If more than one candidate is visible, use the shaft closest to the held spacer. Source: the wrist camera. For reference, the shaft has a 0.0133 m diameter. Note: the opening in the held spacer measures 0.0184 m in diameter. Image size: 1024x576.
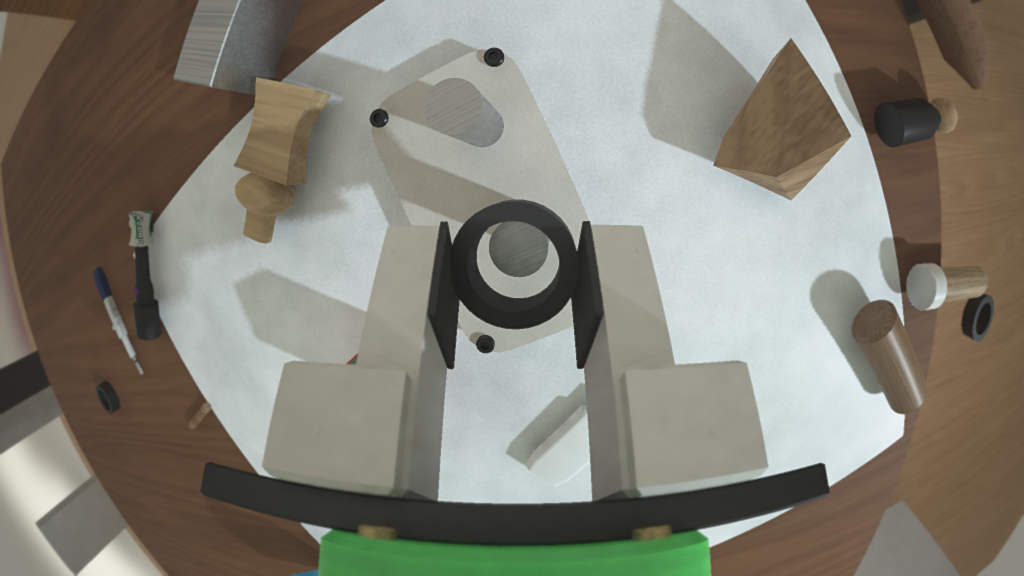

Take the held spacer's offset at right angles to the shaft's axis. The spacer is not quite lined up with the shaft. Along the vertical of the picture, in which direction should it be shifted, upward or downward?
Upward
